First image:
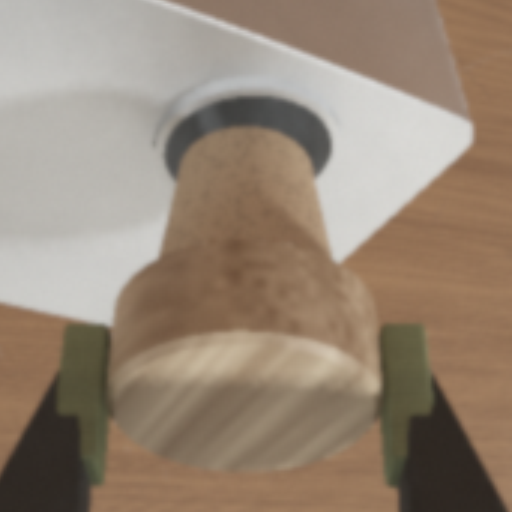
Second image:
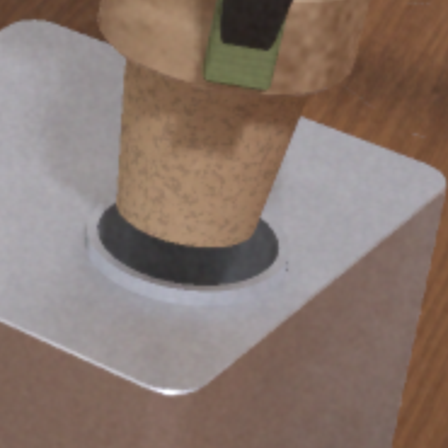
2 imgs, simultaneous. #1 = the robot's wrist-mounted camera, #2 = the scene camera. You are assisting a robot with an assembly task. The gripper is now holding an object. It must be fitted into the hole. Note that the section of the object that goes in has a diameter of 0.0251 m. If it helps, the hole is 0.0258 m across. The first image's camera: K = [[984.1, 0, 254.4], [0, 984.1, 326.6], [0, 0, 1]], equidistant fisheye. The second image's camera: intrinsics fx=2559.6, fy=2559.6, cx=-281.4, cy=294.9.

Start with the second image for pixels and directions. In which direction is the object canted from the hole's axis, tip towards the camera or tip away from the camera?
towards

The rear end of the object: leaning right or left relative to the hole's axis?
right

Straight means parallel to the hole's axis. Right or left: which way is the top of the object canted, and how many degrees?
Right, 4 degrees
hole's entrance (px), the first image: [248, 153]
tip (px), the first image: [246, 173]
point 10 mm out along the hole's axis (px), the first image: [253, 205]
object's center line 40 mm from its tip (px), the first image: [244, 406]
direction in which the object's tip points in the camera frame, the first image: [0.00, -0.83, 0.56]
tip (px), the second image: [185, 213]
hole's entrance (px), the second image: [187, 236]
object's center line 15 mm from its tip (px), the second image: [206, 119]
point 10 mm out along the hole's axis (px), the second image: [196, 176]
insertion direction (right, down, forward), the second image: [-0.03, 0.84, 0.55]
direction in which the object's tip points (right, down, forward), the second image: [-0.11, 0.87, 0.49]
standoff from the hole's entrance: 3.4 mm
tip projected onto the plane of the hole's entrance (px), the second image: [182, 233]
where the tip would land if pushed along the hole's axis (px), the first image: [244, 156]

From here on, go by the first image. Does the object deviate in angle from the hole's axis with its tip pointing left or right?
right

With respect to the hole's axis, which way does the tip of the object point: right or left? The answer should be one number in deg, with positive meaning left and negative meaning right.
-4
